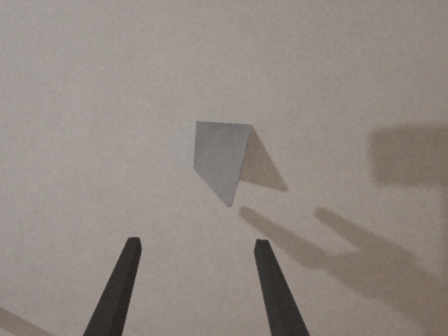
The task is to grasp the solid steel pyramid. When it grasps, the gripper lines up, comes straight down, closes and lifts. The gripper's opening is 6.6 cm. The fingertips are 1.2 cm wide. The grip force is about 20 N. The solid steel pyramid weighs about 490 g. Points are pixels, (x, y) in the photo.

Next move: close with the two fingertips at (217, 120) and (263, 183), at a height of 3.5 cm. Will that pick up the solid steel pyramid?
No.
